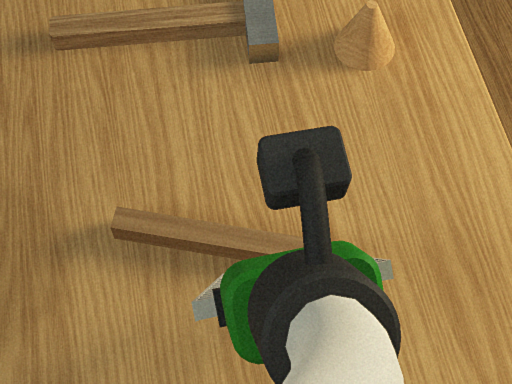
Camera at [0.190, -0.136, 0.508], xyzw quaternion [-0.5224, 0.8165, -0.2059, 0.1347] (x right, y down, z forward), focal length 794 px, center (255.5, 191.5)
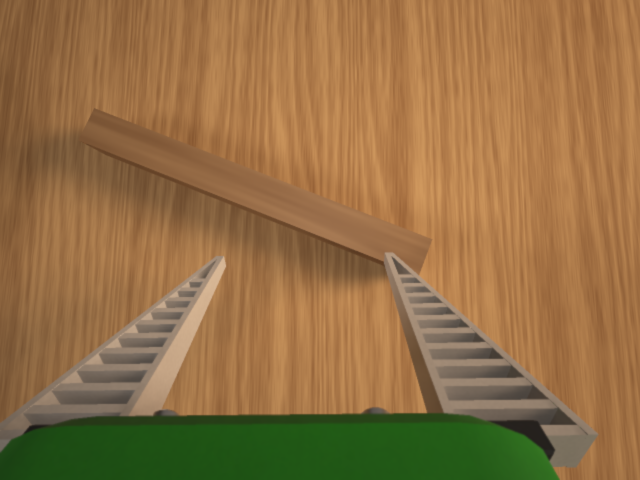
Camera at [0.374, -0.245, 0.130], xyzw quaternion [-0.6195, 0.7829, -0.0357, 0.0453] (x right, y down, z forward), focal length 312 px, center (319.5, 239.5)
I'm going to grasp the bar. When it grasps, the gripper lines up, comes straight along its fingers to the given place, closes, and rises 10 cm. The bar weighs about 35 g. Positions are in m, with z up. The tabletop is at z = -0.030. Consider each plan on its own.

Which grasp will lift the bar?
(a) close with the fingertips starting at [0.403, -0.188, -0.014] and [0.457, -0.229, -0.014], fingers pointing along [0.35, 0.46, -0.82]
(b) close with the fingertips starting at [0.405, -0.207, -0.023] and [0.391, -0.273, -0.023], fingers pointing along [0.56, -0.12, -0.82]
(a)

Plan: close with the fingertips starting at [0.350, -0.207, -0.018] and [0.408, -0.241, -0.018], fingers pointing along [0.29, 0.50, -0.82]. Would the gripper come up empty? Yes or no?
Yes

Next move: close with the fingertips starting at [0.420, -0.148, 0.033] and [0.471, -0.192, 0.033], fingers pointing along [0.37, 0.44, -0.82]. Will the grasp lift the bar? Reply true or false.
false

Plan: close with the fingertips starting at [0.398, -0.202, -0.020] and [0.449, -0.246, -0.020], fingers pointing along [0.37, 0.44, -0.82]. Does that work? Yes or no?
Yes

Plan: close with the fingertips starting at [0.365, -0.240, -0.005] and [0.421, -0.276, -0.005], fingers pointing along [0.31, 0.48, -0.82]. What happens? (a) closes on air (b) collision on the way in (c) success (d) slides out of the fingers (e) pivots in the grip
a
